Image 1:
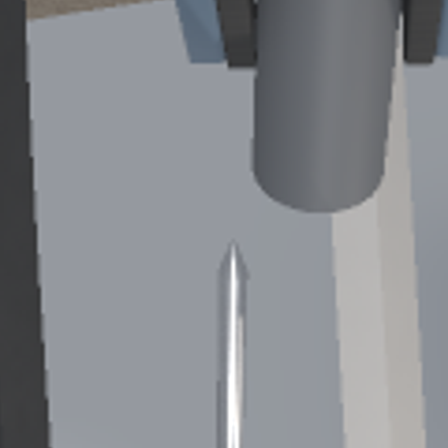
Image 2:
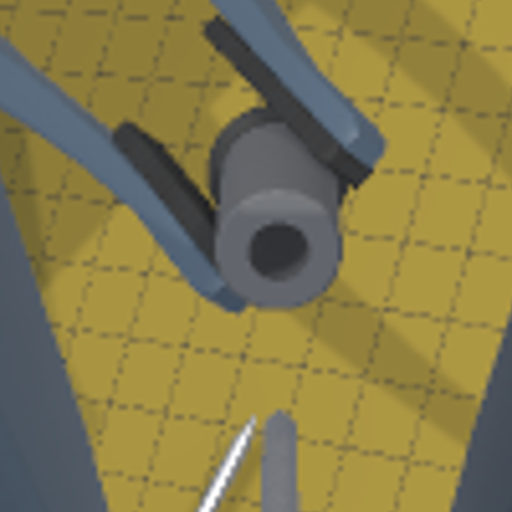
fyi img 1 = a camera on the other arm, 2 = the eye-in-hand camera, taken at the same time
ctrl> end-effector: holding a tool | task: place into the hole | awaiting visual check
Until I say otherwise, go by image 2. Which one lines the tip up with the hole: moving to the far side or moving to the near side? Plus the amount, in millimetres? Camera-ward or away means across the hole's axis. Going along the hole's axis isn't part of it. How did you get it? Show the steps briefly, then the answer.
Image 2: tip at (279, 411), hole at (279, 252)
Image 1: tip at (233, 241), hole at (317, 169)
Let g be the gap along the axis, d the offset away from image 2's camera, and s the offset to the right in image 2
s ≈ 0.0 mm
In image 2 it looks 13.7 mm out along the axis: 0.28 g + 0.96 d = 13.7
In image 1 it looks 7.4 mm out along the axis: 0.72 g - 0.43 d - 0.55 s = 7.4
Solving: g = 16.0 mm, d = 9.6 mm
So: Near side, 9.6 mm
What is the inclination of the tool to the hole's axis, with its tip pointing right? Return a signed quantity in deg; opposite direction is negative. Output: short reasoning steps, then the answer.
Tip at (279, 411)
20 mm back along its center line: (280, 499)
If it were straight, that would be at (280, 498)
The difference has a component of 0.0 px right
At about 12.89 px/mm, that's 0.0 / 12.89 = 0.0 mm
Its tail end leans asin(0.0 / 20) = 0° that way
So: 0
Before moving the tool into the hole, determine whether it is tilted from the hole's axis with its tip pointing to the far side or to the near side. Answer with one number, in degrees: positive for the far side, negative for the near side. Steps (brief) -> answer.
If it were straight, the tool would be seen about 20° from end-on
It's seen about 20° from end-on
Its tail end leans 20 - 20 = 0°
So: 0
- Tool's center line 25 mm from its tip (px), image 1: (230, 403)
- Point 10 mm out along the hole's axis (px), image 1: (312, 248)
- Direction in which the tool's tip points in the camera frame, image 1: [0.07, -0.69, -0.72]
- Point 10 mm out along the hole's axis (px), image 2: (279, 283)
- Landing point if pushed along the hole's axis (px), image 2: (279, 352)
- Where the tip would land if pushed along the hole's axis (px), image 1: (235, 117)
